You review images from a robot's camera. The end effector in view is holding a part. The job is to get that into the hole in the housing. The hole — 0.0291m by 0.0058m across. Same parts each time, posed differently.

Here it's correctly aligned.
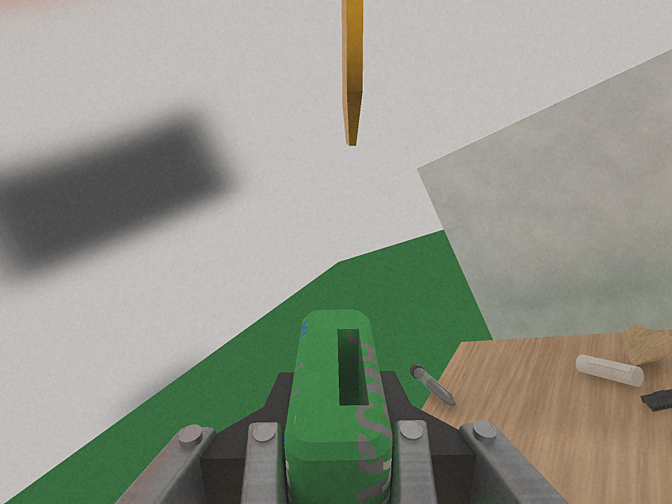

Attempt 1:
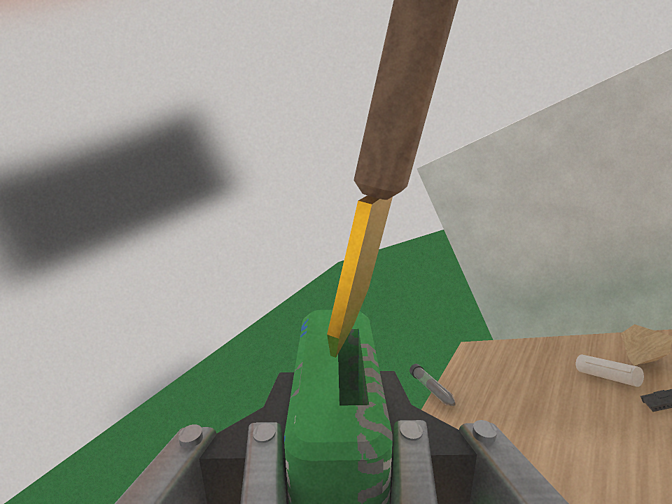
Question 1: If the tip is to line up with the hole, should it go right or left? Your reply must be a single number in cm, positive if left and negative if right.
-0.17
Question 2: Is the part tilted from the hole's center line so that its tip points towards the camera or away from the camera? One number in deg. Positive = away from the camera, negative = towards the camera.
+1

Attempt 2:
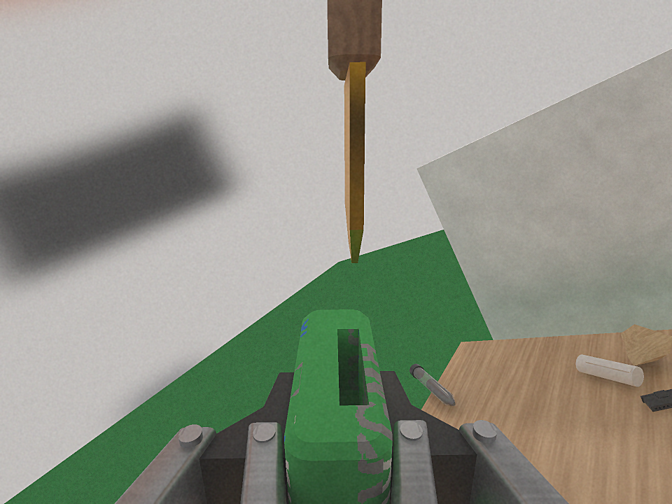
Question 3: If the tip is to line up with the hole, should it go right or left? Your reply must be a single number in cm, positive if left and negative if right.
+0.04
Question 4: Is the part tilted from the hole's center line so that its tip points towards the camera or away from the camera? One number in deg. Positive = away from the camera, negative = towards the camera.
0

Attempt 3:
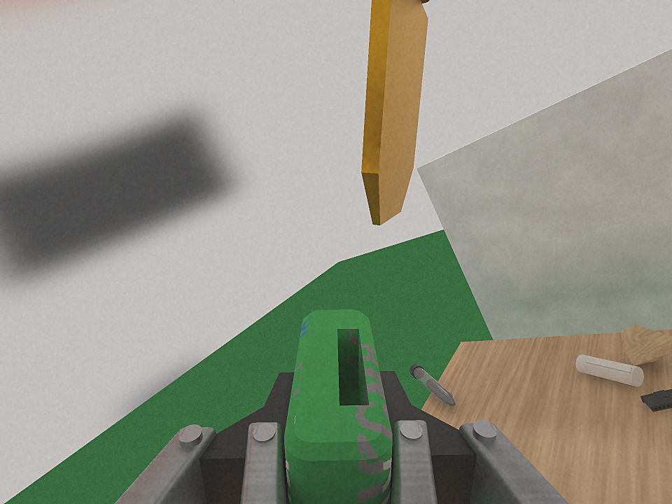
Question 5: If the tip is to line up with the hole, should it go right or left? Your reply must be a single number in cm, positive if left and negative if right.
+0.70
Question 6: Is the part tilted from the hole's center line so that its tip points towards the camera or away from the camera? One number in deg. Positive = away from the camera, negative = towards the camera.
-2

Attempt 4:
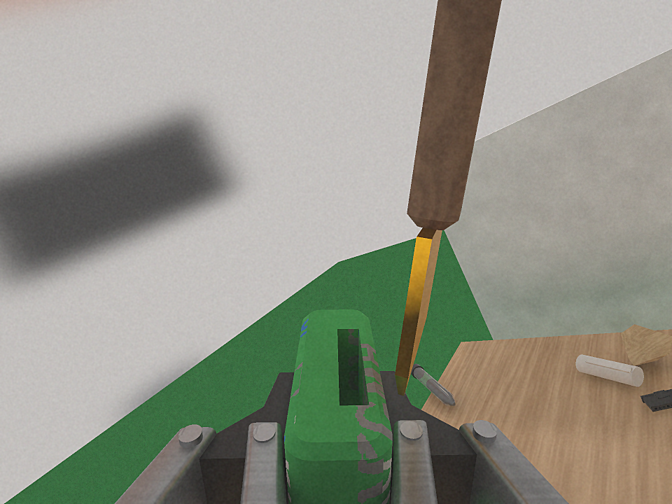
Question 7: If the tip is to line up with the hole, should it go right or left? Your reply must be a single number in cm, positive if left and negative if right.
+1.28
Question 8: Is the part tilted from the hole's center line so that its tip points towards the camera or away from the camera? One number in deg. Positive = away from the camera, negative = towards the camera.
-1

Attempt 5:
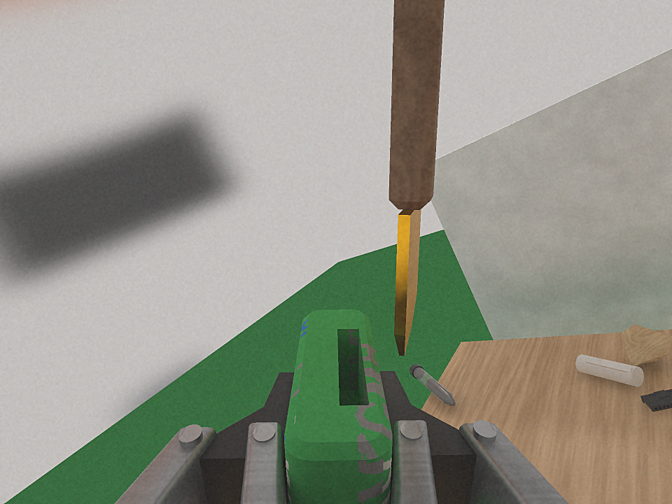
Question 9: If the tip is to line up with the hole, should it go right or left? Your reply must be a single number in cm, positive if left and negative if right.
+1.31
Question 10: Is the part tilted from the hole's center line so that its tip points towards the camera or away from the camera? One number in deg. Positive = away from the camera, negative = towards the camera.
-3

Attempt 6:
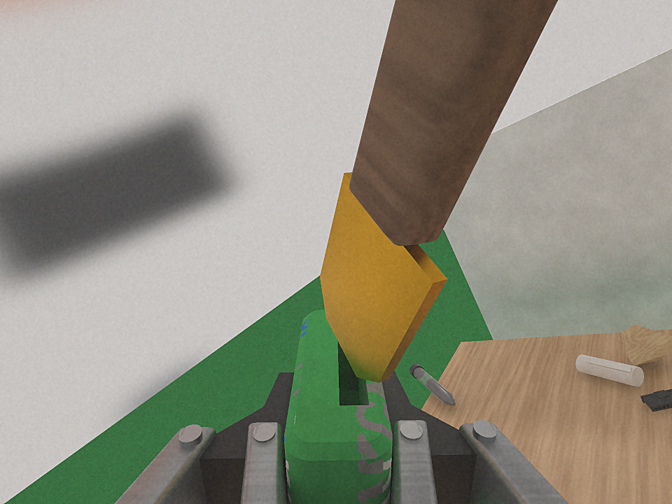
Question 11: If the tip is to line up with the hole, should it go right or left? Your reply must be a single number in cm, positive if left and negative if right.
-0.17
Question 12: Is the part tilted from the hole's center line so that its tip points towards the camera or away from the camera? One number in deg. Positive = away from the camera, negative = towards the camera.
+24

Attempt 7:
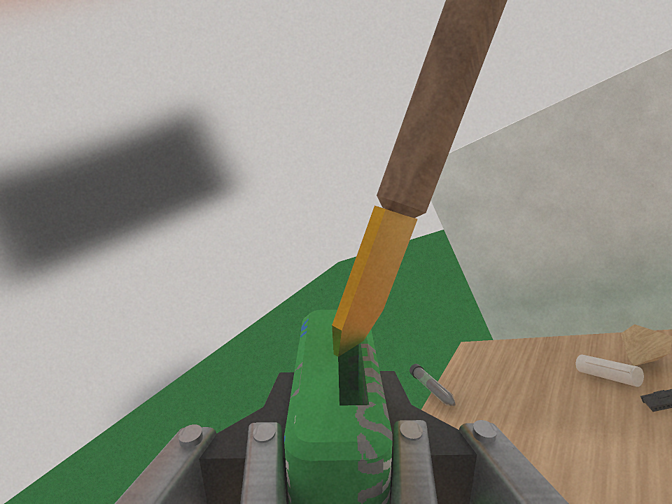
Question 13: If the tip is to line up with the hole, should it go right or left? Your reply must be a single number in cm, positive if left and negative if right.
-0.02
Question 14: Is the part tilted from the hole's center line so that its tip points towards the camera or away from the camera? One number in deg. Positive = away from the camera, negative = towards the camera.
-9
